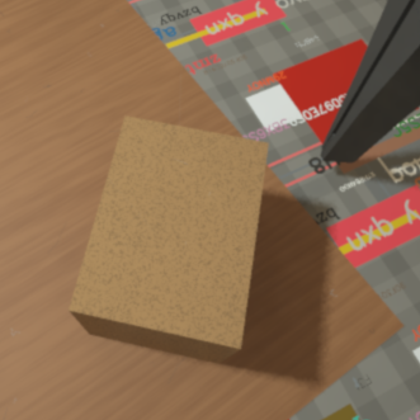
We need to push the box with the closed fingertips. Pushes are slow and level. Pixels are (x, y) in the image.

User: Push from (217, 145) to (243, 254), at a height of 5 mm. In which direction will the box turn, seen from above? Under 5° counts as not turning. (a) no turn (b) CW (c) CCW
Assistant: b
